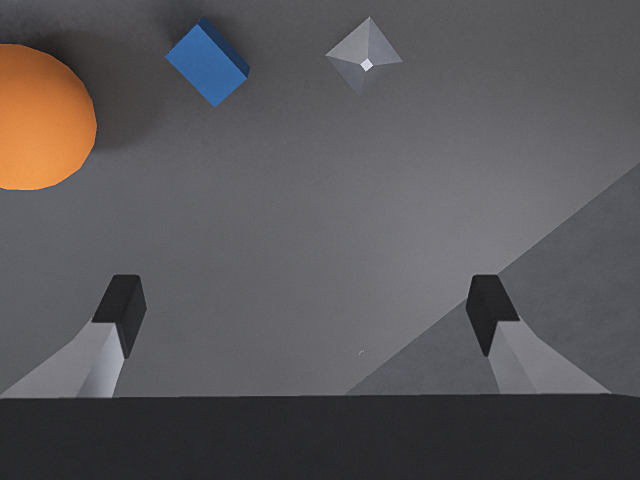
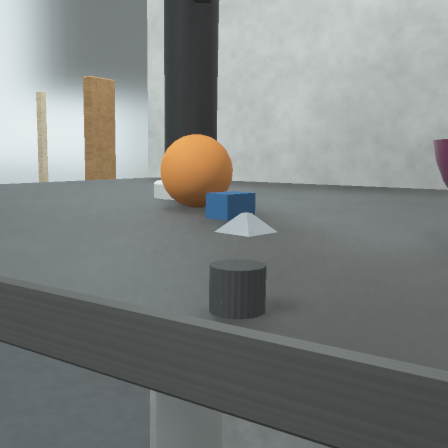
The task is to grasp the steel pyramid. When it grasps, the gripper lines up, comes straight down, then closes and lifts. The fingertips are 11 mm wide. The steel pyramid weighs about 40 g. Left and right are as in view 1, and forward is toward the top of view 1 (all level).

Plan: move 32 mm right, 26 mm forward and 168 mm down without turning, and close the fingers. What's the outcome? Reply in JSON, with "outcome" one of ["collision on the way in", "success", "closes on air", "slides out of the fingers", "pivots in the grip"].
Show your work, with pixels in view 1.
Open fingertips: (271, 59) and (453, 61)
Their height above the table: 8 mm
Way in: clear.
The fingers overlap it by 6 mm from their tips.
They meet a corner or a slope.
That's too steep for friction to hold.
Answer: {"outcome": "slides out of the fingers"}

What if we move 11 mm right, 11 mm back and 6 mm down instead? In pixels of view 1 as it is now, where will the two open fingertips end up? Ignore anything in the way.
(187, 308) and (490, 307)

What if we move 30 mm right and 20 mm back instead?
(247, 338) and (547, 337)
